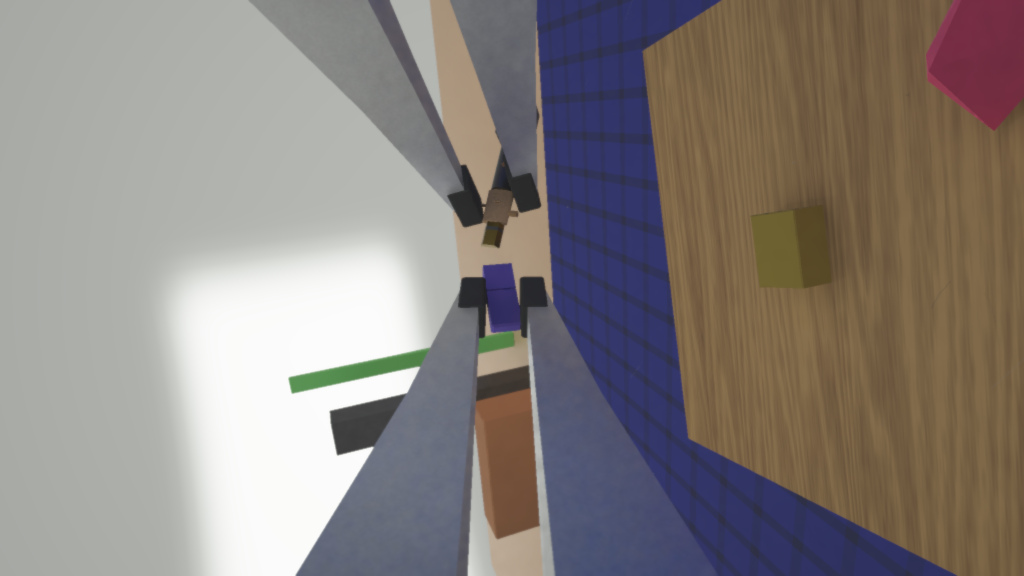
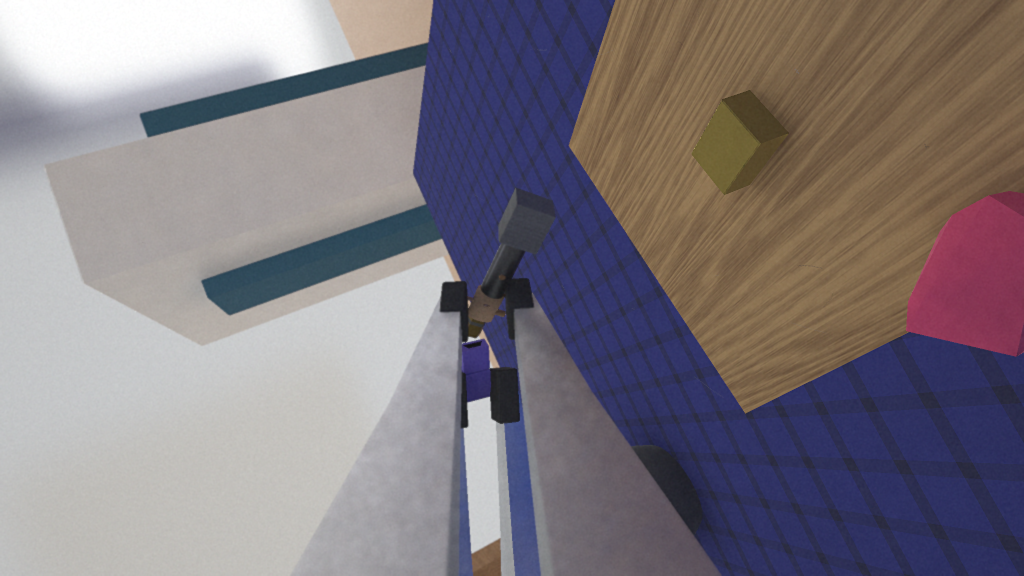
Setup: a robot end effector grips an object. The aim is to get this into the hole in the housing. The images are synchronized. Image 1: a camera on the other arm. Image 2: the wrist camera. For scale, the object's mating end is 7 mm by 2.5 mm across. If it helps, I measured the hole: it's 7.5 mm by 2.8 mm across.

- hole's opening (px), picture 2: (473, 345)
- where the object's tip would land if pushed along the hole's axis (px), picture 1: (491, 263)
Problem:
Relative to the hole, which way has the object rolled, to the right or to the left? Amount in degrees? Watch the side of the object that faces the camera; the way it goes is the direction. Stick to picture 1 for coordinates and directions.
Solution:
18 degrees left
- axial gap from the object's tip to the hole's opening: 7.2 mm
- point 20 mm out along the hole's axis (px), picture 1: (489, 222)
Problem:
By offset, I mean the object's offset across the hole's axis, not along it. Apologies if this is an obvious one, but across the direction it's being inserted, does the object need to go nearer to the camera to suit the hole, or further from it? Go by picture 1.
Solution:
further
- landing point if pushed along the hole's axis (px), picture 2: (471, 351)
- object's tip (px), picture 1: (489, 246)
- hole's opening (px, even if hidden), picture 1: (496, 268)
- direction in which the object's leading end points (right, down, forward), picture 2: [-0.38, 0.74, 0.56]
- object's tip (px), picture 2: (470, 334)
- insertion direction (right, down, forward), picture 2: [0.02, 0.88, 0.48]
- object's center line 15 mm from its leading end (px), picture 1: (498, 207)
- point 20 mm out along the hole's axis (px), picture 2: (470, 297)
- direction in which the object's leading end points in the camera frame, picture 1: [-0.21, 0.94, -0.27]
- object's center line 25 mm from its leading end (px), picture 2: (496, 282)
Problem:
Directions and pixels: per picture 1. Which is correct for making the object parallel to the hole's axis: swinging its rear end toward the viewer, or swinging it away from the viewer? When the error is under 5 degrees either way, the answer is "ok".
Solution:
away
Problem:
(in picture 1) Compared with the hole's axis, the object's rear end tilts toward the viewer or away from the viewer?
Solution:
toward
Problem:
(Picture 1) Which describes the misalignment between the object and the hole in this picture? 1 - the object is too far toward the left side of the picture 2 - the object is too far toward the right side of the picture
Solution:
1
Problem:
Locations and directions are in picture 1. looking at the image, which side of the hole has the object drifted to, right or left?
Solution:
left
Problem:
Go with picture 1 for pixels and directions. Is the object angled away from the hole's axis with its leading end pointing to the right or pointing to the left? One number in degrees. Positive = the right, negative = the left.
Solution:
-21
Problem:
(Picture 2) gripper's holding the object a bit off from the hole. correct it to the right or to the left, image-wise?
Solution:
to the right
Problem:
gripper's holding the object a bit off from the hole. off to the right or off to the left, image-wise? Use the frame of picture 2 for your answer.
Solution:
to the left
